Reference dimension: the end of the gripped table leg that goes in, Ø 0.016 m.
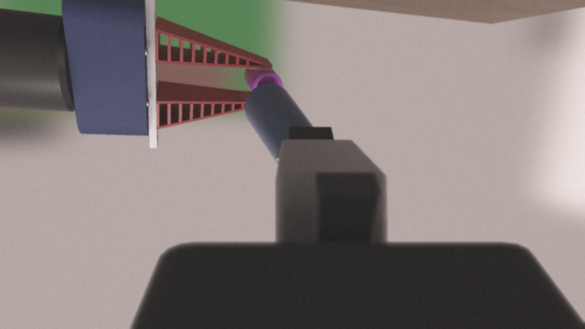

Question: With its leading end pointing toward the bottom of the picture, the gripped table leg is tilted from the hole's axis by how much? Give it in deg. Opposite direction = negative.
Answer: 0
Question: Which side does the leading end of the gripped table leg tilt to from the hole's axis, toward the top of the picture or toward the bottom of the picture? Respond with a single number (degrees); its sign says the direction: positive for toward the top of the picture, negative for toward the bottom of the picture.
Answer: 0
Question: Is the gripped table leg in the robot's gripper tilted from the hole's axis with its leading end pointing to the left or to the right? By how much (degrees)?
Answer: 0°
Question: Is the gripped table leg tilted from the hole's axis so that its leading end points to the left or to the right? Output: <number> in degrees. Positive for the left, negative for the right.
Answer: 0
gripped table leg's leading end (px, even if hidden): [260, 96]
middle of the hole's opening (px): [268, 87]
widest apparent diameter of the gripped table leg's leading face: 21 px
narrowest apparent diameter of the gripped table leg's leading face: 19 px
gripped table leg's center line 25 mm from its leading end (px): [271, 110]
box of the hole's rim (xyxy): [256, 76, 279, 99]
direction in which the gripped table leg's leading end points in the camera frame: [-0.33, -0.51, 0.79]
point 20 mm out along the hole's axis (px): [276, 98]
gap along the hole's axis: 14.2 mm
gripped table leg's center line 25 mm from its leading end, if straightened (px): [271, 111]
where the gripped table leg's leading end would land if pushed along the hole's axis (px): [255, 89]
